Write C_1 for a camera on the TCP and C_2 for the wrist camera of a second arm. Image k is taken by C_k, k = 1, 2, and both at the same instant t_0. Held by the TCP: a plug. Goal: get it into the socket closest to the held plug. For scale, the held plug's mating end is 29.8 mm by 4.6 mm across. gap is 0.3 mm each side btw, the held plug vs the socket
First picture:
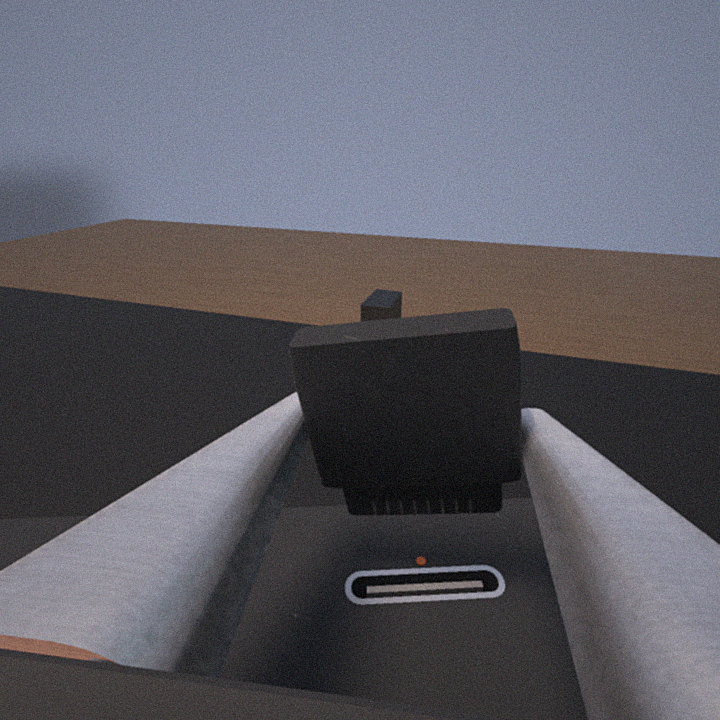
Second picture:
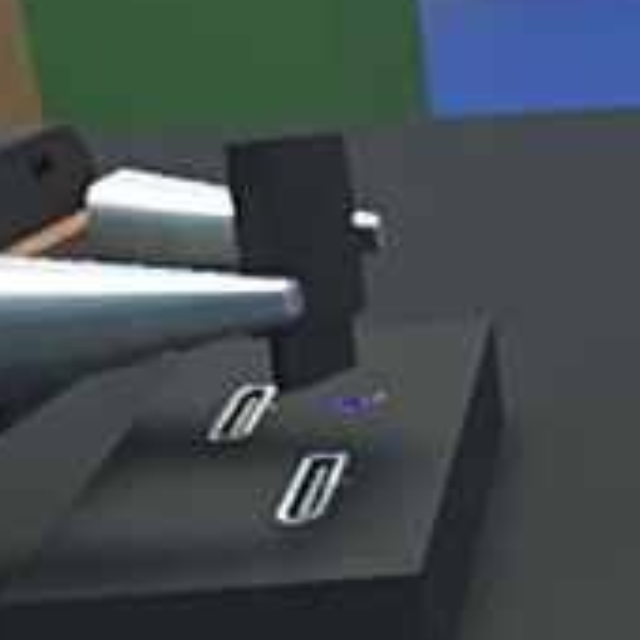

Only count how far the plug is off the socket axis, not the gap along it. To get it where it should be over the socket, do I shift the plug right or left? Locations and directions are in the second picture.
left
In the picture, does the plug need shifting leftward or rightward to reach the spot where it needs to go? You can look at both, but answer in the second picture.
It needs shifting leftward.
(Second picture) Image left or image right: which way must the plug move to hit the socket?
Image left
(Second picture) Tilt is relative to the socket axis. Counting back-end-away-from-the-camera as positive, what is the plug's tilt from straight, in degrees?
9 degrees
